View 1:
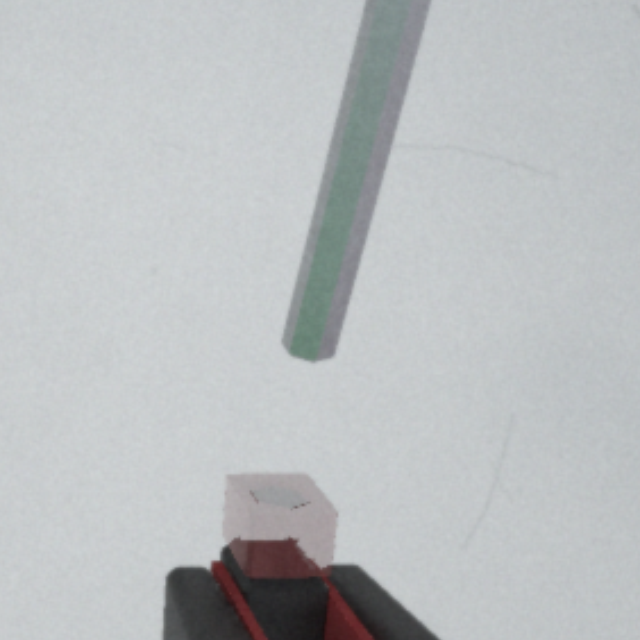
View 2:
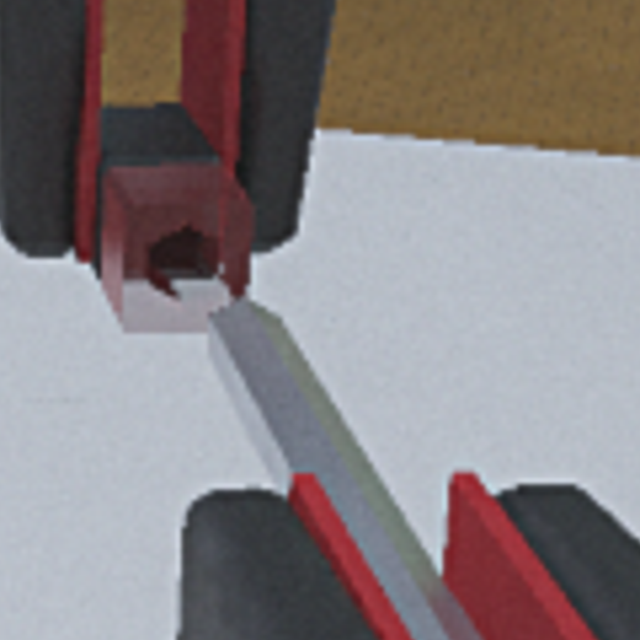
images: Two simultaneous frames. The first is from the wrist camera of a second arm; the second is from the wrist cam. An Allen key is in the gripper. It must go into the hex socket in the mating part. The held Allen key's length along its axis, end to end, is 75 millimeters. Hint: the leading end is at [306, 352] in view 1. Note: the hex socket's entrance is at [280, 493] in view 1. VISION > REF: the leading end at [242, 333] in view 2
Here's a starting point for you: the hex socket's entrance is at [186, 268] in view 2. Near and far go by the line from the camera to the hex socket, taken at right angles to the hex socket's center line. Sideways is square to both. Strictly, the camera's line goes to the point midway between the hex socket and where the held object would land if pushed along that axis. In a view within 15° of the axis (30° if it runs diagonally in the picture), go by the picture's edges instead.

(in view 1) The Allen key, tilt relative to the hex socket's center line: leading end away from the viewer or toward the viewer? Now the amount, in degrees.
away, 6°
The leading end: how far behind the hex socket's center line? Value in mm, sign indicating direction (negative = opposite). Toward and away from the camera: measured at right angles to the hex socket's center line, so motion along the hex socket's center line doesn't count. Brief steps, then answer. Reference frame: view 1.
View 1: leading end at [306, 352], hex socket at [280, 493]
View 2: leading end at [242, 333], hex socket at [186, 268]
Let g be the gap along the axis, d the offset away from view 1's camera, and s the offset to the right in view 1
s ≈ 1.4 mm
In view 1 it looks 15.4 mm out along the axis: 0.91 g + 0.42 d = 15.4
In view 2 it looks 1.0 mm across the axis (right is positive): -0.77 d - 0.64 s = 1.0
Solving: g = 18.1 mm, d = -2.5 mm
Answer: -2.5
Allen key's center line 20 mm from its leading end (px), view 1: [352, 175]
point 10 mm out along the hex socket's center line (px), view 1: [287, 412]
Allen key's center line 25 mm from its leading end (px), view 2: [309, 452]
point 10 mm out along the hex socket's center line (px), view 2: [218, 322]
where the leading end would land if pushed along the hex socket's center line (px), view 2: [182, 233]
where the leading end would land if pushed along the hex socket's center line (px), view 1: [292, 504]
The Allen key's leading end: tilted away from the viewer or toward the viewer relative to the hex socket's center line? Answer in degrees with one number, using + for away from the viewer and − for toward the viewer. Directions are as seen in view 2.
+10
